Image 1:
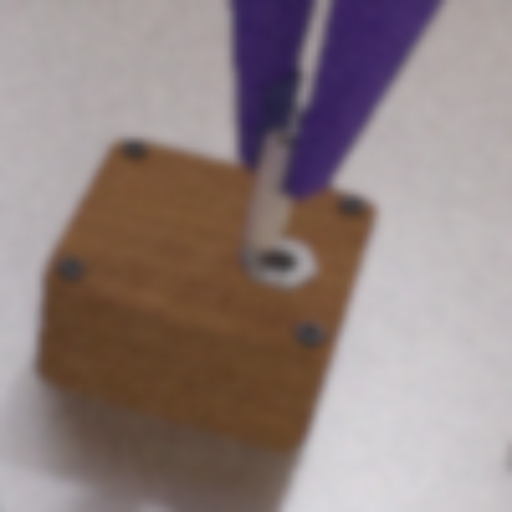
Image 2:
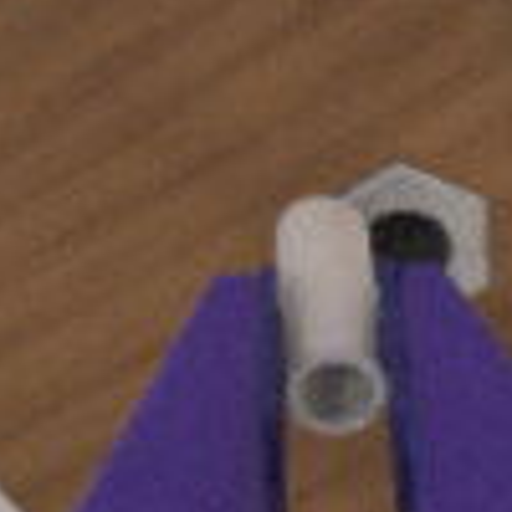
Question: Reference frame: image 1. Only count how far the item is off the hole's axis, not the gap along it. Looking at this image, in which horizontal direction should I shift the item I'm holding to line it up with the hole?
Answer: To the right.

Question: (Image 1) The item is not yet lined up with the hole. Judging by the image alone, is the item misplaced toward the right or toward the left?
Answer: Toward the left

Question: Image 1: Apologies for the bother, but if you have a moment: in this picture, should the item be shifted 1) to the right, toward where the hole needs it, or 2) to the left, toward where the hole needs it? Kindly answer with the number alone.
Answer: 1

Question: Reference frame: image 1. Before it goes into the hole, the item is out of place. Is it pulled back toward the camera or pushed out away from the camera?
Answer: Pushed out

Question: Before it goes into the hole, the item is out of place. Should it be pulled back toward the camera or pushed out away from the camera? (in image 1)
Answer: Pulled back

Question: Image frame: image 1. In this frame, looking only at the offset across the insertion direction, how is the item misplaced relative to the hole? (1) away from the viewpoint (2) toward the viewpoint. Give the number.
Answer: 1
